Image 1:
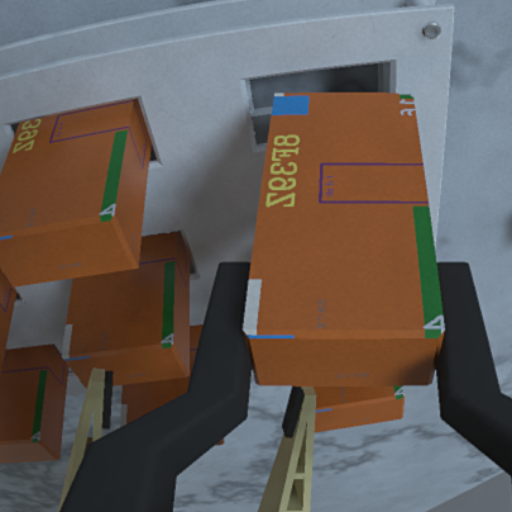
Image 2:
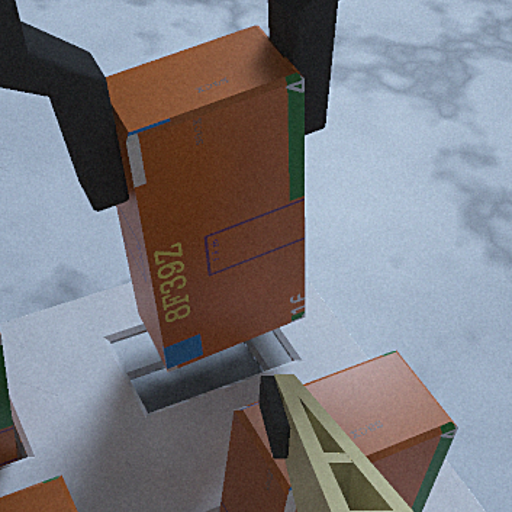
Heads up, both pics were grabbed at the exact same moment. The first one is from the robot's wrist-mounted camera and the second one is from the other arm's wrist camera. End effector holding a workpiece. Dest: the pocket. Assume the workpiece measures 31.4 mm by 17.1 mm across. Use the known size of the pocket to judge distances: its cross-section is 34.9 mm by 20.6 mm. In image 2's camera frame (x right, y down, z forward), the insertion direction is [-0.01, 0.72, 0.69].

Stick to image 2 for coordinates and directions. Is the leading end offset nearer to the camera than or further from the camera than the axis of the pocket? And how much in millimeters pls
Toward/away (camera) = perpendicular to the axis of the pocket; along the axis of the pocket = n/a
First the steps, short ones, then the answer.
Image 2: leading end at (220, 318), pocket at (201, 348)
Image 1: leading end at (343, 120), pocket at (321, 107)
Let g be the gap along the axis, d the offset away from image 2's camera, and s the offset to the right in image 2
s ≈ 3.4 mm
In image 2 it looks 6.9 mm out along the axis: 0.63 g + 0.78 d - 0.01 s = 6.9
In image 1 it looks 4.1 mm out along the axis: 0.59 g - 0.64 d + 0.49 s = 4.1
Solving: g = 7.3 mm, d = 3.0 mm
Final answer: further, 3.0 mm

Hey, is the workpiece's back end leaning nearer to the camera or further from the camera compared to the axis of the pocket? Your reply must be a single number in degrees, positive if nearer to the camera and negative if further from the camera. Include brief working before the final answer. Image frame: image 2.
If it were straight, the workpiece would be seen about 41° from end-on
It's seen about 37° from end-on
Its back end leans 41 - 37 = 4° nearer to the camera, so its leading end points further from the camera
Final answer: +4

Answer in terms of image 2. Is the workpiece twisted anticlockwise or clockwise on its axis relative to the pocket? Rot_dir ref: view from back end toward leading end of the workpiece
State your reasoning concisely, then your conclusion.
Across its leading end, its midline runs from (157, 343) to (282, 293)
Matched to the pocket, that would run from (158, 345) to (280, 291)
So it's rolled about 3° clockwise
Final answer: clockwise

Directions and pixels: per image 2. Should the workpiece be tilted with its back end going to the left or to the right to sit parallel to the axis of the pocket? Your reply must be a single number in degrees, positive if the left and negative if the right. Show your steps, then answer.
Leading end at (220, 318)
50 mm back along its center line: (202, 147)
If it were straight, that would be at (241, 136)
The difference has a component of 37.3 px to the left
At about 5.63 px/mm, that's 37.3 / 5.63 = 6.6 mm
Its back end leans asin(6.6 / 50) = 8° that way, so its leading end points to the right
Final answer: -8
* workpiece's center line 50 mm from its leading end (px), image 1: (343, 287)
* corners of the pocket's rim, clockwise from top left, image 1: (245, 82), (391, 63), (391, 131), (256, 148)
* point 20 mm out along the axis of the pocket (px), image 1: (332, 158)
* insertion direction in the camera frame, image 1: [-0.15, -0.75, 0.65]
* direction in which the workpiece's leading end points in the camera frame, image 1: [0.00, -0.75, 0.66]
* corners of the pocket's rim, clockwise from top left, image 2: (109, 339), (249, 292), (294, 357), (148, 411)
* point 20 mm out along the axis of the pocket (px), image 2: (207, 287)
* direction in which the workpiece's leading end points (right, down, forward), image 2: [0.13, 0.68, 0.72]
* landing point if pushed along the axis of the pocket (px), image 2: (218, 339)
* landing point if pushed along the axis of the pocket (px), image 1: (339, 102)
